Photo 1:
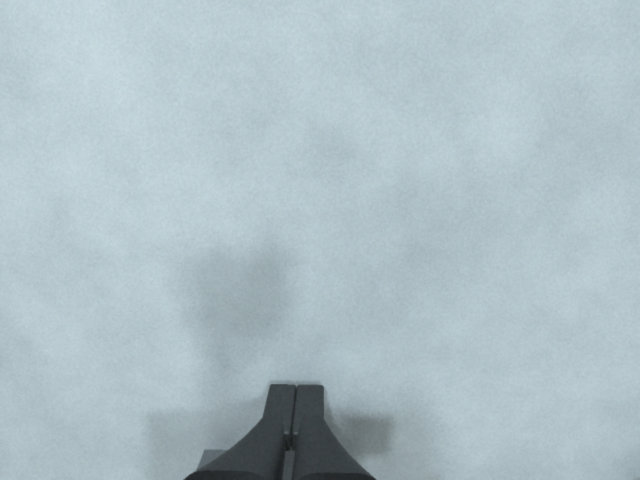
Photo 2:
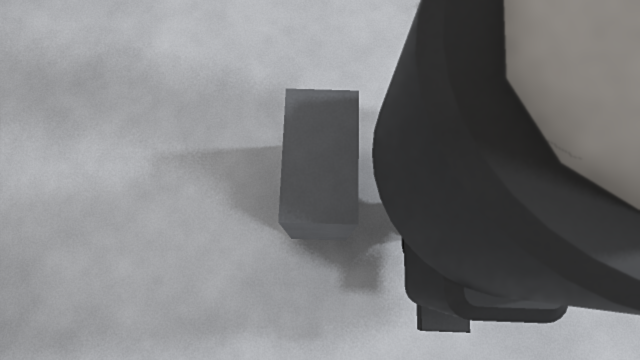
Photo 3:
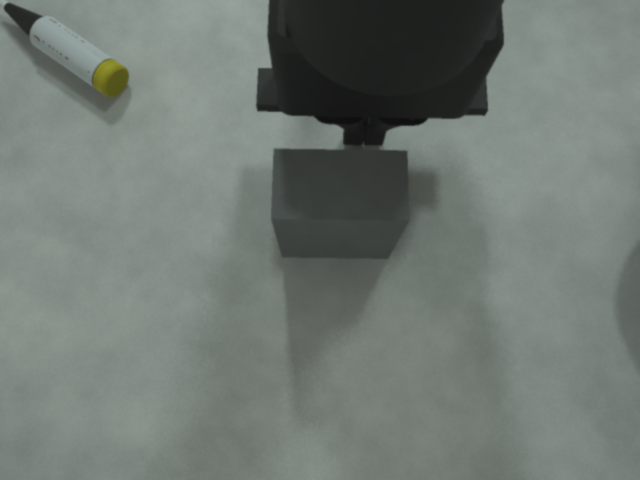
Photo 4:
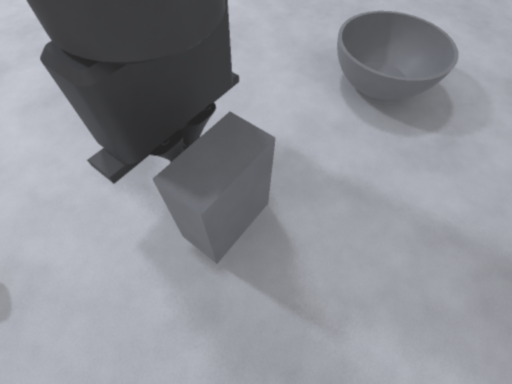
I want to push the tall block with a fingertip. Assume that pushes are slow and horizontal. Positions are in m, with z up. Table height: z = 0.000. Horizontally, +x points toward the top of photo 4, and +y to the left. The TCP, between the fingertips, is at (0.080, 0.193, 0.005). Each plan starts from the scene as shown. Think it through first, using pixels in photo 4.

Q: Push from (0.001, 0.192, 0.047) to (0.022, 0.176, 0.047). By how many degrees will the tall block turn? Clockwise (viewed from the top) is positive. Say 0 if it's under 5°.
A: Center of mass: (222, 193)
Path: (151, 249) to (192, 209)
The line of the push goes through the center of mass.
That leaves almost no lever to turn it.
Answer: 0

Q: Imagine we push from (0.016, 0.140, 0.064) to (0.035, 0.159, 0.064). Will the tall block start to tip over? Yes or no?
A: Center of mass: (222, 193)
Path: (266, 205) to (225, 168)
The push is 0.064 m up, and the edge of the base is 0.015 m past the center of mass.
Tipping takes table friction over about 0.2, and most tables have more.
Answer: Yes
